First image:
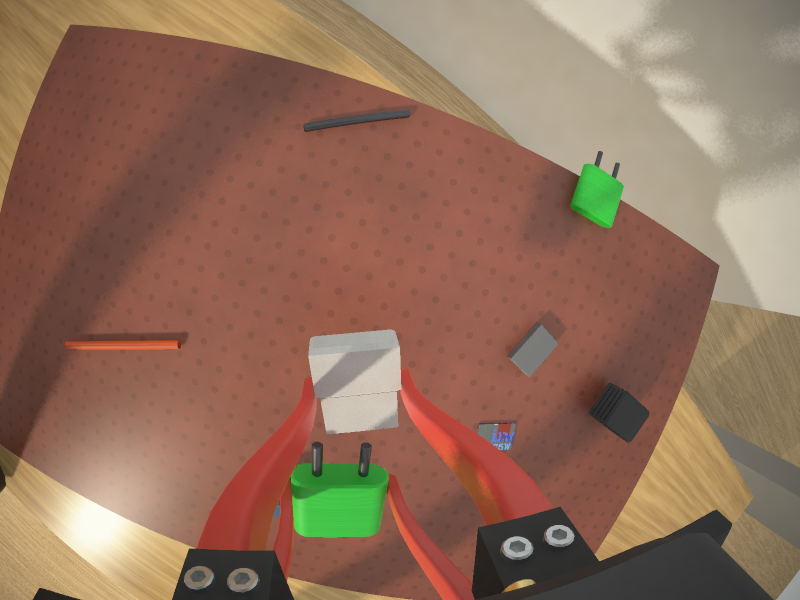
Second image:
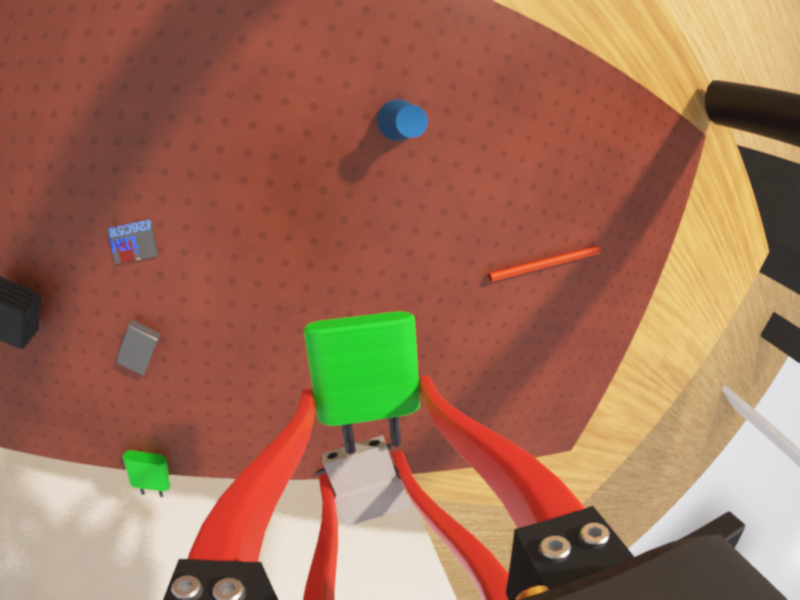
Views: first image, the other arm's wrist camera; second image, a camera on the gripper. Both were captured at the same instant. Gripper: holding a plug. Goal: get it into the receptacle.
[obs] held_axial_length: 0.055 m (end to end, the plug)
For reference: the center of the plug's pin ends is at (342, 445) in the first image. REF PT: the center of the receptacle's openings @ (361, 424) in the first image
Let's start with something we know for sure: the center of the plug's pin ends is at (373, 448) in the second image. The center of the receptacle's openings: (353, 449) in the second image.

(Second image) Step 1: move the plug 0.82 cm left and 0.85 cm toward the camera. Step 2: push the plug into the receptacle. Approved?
No. That move goes the wrong way. Swing the plug's rear end 9 deg left, pivoting on its leading end. Move the plug 0.82 cm left and 0.85 cm away from the camera. Then slide it straight in.
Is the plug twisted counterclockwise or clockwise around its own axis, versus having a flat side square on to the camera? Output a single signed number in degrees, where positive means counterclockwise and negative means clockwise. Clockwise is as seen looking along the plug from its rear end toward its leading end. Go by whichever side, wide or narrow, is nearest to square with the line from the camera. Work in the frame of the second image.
5
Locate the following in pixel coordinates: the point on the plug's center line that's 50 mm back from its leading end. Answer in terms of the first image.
(337, 520)
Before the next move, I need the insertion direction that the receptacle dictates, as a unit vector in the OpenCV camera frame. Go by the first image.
[-0.03, -0.92, -0.40]
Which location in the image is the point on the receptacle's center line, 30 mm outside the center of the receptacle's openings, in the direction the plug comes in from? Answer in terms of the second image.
(332, 390)
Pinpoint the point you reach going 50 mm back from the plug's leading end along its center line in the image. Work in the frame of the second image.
(360, 333)
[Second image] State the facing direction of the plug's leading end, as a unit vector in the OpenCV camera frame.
[0.07, 0.97, 0.22]
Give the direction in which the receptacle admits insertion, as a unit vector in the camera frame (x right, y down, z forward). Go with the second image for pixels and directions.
[0.23, 0.94, 0.24]
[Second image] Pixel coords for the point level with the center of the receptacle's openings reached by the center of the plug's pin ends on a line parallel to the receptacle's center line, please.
(375, 453)
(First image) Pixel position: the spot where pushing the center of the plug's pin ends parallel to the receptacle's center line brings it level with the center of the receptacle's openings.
(341, 440)
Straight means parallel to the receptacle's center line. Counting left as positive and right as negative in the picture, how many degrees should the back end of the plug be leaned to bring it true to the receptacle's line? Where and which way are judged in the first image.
-10°
